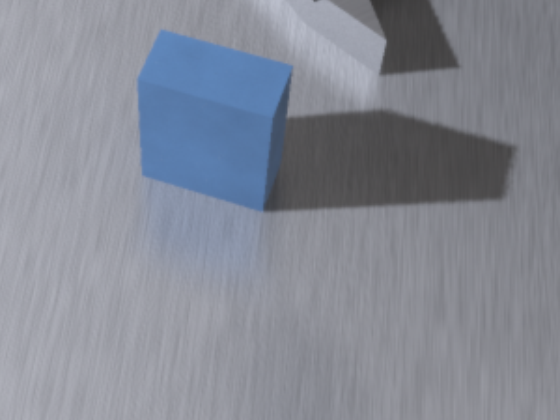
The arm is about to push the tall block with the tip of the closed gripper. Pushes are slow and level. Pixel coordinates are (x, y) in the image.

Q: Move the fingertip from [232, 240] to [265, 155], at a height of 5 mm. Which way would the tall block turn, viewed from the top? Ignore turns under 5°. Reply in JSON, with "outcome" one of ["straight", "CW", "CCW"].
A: {"outcome": "CCW"}
